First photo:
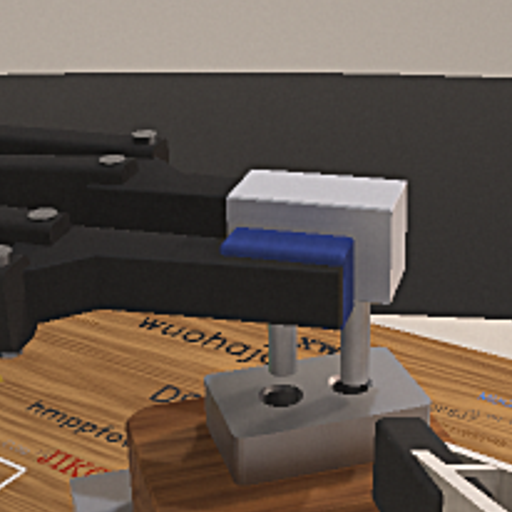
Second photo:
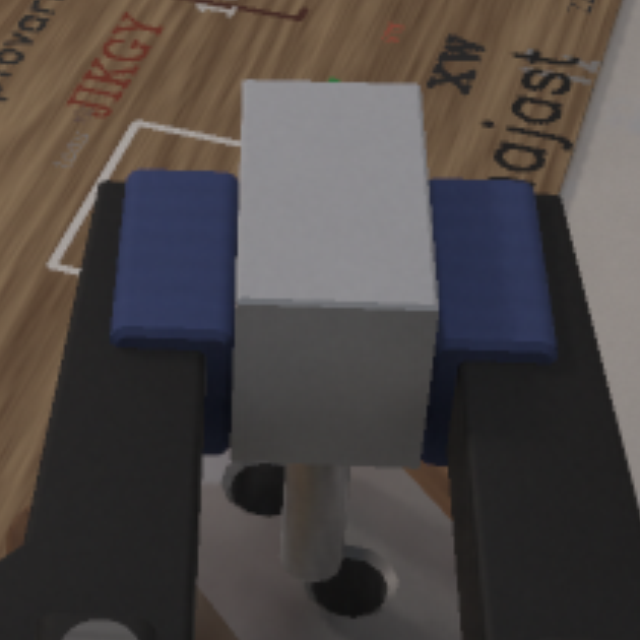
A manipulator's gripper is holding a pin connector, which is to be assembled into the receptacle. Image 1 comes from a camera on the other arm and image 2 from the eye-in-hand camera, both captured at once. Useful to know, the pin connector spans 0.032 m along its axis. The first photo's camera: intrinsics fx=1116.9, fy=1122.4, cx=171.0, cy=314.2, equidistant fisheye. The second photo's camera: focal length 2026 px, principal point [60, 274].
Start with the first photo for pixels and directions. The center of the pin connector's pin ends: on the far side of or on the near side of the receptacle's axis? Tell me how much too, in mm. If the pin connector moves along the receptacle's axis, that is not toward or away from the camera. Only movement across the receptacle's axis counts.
0 mm

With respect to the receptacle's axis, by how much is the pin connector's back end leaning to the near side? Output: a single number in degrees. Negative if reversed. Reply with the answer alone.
0

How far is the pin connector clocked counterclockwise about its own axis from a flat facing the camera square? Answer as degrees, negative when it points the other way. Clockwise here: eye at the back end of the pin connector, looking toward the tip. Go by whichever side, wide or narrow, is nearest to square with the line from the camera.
-14

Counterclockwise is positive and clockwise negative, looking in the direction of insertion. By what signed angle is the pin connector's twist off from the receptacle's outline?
-33°

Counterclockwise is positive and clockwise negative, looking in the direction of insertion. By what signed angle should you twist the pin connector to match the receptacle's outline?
+33°
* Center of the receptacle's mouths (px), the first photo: [315, 389]
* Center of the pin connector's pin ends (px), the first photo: [318, 374]
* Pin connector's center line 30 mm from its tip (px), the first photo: [318, 199]
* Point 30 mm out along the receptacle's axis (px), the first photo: [315, 217]
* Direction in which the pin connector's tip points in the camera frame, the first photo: [0.06, 0.90, 0.44]
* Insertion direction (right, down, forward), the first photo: [0.06, 0.90, 0.44]
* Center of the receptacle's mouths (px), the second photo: [307, 530]
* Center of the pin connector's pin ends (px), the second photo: [310, 501]
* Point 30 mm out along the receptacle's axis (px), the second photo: [329, 241]
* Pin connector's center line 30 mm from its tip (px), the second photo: [332, 205]
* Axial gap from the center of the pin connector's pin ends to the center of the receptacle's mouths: 3 mm
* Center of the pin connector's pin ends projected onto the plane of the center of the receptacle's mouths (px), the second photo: [308, 526]
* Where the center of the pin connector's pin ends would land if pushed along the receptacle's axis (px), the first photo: [318, 389]
